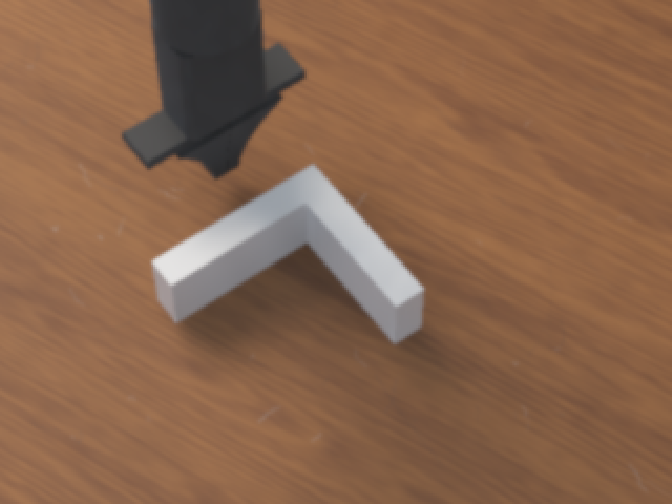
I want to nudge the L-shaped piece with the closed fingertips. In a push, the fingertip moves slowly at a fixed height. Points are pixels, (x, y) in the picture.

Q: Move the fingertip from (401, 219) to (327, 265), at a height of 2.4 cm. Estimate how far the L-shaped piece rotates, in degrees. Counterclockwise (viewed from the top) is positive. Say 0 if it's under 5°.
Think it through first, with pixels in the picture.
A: In the picture, it goes mostly left.
The center of mass is at (296, 252). Projected to the push's height, it's at (296, 244).
The push's line passes below the center of mass.
Pushing left, below the center of mass, turns it clockwise.
Answer: -15
